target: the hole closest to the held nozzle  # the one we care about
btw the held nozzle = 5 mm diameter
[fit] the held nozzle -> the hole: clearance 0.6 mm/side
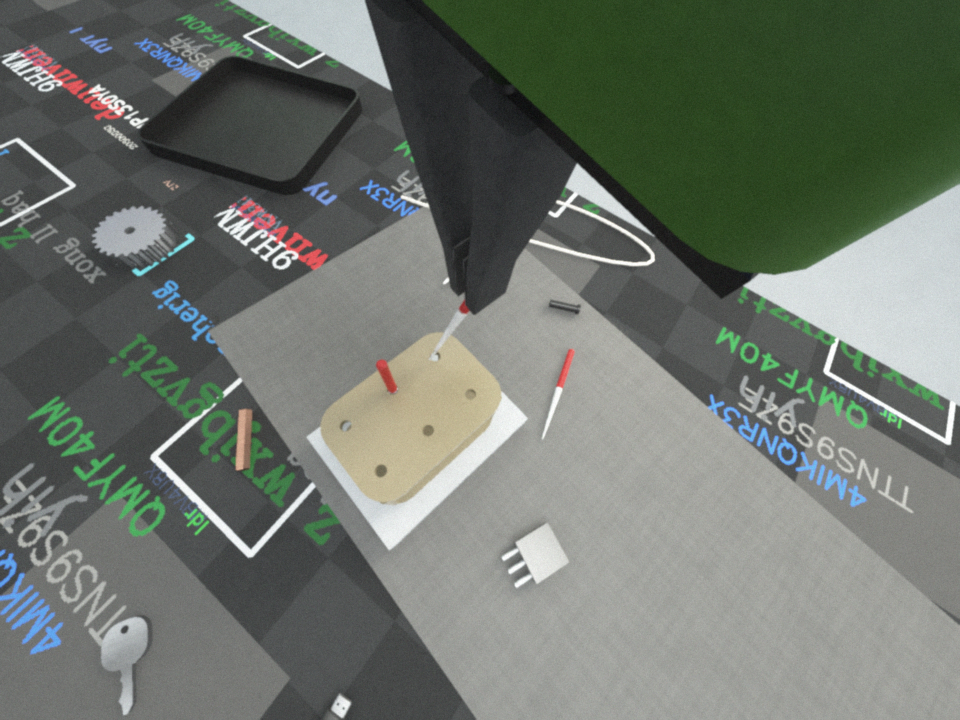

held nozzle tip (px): (429, 359)
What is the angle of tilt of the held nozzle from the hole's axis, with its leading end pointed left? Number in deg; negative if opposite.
+26
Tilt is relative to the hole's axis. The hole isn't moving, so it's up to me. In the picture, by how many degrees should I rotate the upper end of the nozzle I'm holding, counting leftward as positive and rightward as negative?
26°
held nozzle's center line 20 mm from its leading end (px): (444, 338)
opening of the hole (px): (435, 356)
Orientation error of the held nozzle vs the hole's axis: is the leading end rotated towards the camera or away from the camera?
towards
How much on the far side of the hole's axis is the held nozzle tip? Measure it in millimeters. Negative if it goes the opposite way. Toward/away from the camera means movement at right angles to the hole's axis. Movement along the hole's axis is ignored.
-2.8
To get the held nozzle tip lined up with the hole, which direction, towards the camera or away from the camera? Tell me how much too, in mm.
2.8 mm away
